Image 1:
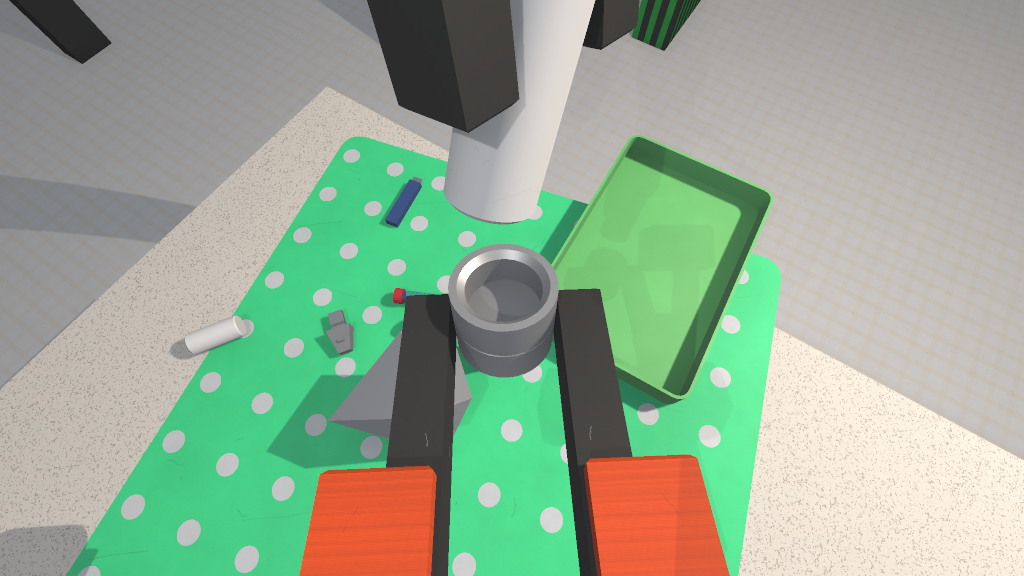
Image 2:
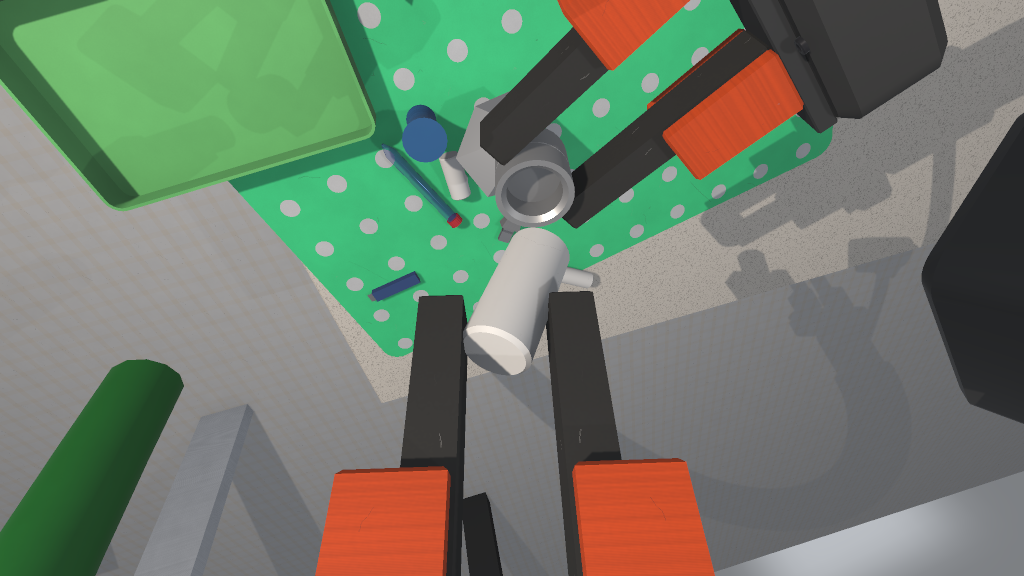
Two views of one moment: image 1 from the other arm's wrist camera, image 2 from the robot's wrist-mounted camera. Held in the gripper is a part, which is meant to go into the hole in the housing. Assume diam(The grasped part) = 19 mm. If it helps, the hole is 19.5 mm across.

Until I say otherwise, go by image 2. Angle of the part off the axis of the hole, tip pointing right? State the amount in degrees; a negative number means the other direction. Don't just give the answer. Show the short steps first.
Tip at (540, 250)
30 mm back along its center line: (508, 321)
If it were straight, that would be at (548, 325)
The difference has a component of 39.7 px left
At about 3.8 px/mm, that's 39.7 / 3.8 = 10.4 mm
Its tail end leans asin(10.4 / 30) = 20° that way, so its tip points right
Answer: 20
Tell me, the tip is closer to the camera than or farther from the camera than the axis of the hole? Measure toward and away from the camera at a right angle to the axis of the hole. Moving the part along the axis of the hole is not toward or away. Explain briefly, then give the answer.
Image 2: tip at (540, 250), hole at (534, 195)
Image 1: tip at (489, 203), hole at (503, 284)
Let g be the gap along the axis, d the offset away from image 2's camera, and s the offset to the right in image 2
s ≈ -0.3 mm
In image 2 it looks 16.6 mm out along the axis: 0.56 g + 0.83 d = 16.6
In image 1 it looks -2.4 mm across the axis (right is positive): -0.8 d - 0.6 s = -2.4
Solving: g = 24.9 mm, d = 3.2 mm
Answer: Farther
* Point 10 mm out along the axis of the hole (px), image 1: (502, 257)
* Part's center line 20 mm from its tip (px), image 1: (510, 103)
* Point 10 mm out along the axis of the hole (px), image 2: (536, 213)
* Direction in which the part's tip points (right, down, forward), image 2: [0.32, -0.68, 0.66]
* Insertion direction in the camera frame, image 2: [-0.03, -0.71, 0.70]
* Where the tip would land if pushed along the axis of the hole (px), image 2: (535, 203)
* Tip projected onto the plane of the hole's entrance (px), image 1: (493, 277)
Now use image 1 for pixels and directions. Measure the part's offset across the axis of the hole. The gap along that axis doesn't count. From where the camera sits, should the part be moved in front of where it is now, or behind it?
in front
